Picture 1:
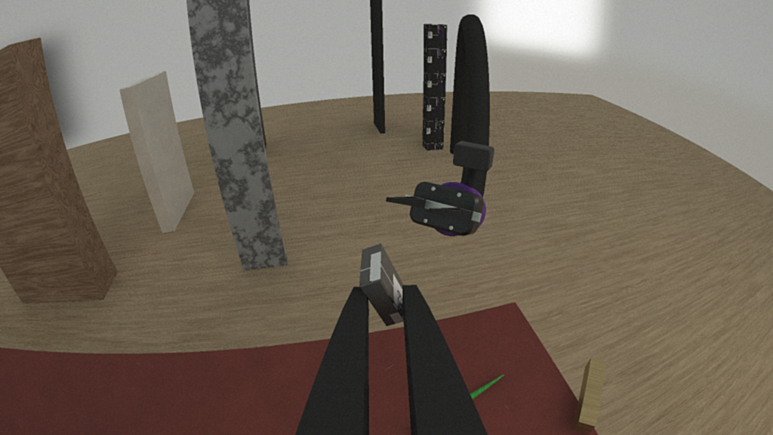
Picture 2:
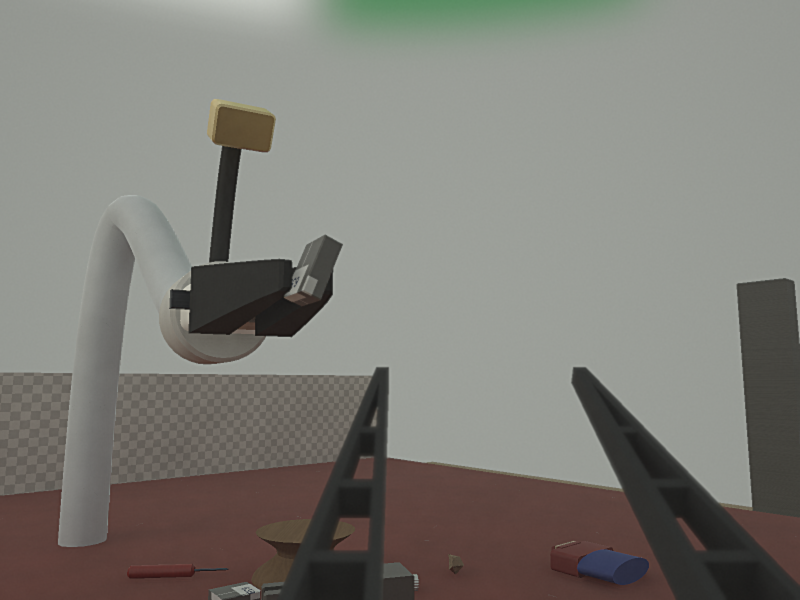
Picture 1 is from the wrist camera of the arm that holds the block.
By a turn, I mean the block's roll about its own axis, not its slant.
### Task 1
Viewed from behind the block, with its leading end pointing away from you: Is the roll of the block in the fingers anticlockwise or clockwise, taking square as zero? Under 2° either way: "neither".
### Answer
Anticlockwise
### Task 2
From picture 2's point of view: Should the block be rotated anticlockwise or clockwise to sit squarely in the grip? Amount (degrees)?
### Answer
Anticlockwise, 22°
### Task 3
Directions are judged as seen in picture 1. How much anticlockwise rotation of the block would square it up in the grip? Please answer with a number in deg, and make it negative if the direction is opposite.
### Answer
-22
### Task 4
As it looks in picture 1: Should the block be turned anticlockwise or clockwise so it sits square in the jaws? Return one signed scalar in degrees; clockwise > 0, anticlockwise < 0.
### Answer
+22
